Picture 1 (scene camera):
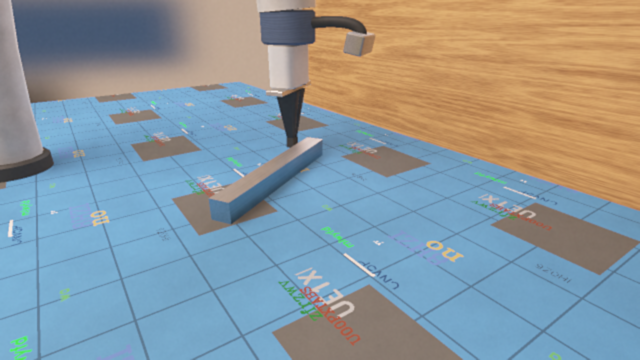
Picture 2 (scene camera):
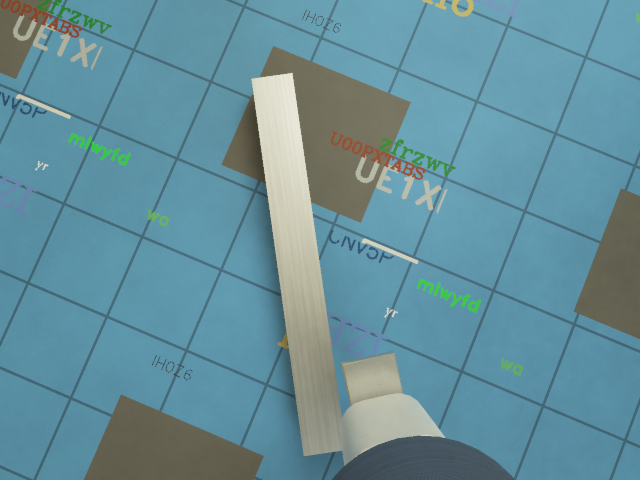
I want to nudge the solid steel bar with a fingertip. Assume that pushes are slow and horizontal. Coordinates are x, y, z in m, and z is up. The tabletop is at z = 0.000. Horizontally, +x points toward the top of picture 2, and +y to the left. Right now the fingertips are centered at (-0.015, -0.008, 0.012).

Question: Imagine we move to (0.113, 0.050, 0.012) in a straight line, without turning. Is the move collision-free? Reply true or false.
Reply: false
